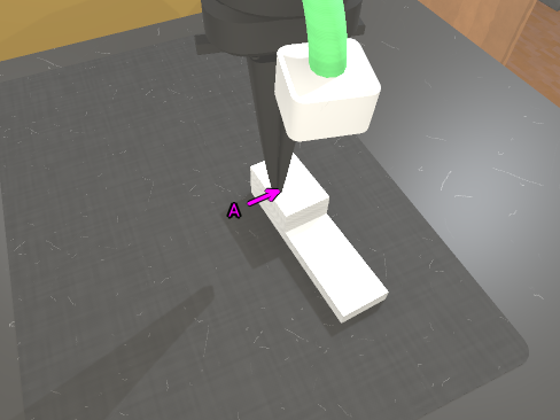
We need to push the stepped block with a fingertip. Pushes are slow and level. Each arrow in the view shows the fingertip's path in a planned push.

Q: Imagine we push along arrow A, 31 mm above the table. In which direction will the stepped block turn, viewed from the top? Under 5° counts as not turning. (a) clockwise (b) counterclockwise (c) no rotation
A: a
